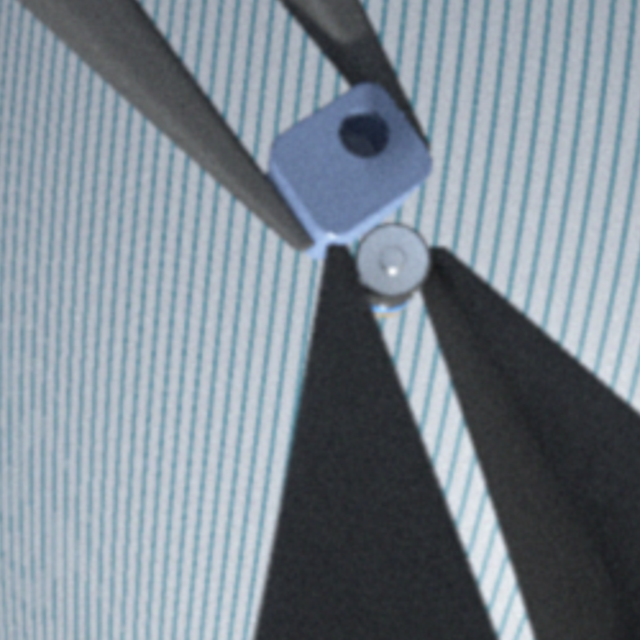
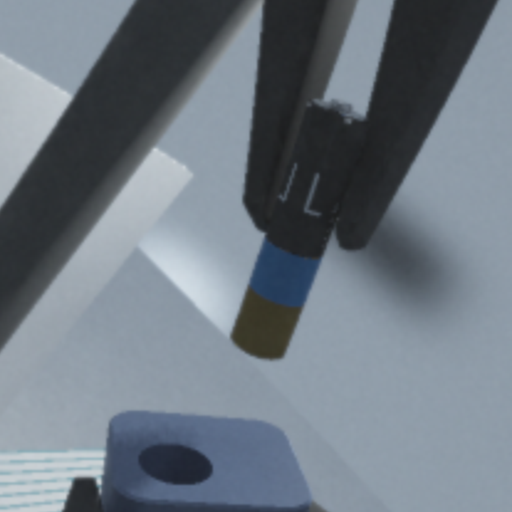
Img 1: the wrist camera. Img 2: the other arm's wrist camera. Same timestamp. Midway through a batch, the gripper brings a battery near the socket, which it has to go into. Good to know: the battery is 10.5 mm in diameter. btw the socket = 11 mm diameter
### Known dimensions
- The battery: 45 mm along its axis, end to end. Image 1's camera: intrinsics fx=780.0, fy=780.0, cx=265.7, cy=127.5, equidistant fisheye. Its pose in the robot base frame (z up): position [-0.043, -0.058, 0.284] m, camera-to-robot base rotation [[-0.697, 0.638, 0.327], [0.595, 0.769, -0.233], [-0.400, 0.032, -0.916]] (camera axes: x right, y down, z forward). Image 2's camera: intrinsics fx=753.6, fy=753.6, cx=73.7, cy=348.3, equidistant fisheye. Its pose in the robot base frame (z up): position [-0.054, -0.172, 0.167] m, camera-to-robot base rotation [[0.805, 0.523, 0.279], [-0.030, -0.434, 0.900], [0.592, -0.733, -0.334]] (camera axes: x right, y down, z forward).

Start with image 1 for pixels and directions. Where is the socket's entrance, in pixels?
(364, 133)

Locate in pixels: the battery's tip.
(385, 289)

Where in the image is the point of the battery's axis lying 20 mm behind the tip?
(388, 278)

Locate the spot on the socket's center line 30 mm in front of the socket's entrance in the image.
(389, 84)

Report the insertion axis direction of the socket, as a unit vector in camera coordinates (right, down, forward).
[-0.03, 0.29, 0.96]

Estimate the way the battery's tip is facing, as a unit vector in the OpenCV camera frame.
[0.13, 0.29, 0.95]

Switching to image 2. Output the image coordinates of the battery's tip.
(257, 345)

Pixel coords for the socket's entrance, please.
(175, 463)

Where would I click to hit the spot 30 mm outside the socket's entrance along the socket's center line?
(210, 266)

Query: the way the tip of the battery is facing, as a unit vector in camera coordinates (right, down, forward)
[-0.21, 0.84, 0.49]

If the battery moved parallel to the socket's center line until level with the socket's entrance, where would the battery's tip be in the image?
(249, 382)

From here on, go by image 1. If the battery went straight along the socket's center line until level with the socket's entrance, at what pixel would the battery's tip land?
(379, 292)

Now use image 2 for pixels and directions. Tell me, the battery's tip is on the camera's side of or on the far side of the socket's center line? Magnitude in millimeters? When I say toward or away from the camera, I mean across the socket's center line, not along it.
Far side, 32 mm

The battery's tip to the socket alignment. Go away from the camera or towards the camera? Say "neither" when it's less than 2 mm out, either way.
Towards

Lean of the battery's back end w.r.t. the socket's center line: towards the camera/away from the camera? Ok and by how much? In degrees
Towards, 3.4°

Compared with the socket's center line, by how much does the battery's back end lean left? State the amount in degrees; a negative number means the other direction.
-8.3

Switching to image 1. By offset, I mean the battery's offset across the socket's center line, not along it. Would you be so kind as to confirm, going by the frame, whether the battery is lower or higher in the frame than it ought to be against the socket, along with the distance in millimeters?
Lower, 33 mm

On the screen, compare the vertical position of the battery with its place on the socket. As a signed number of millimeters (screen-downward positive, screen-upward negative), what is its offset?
+33 mm
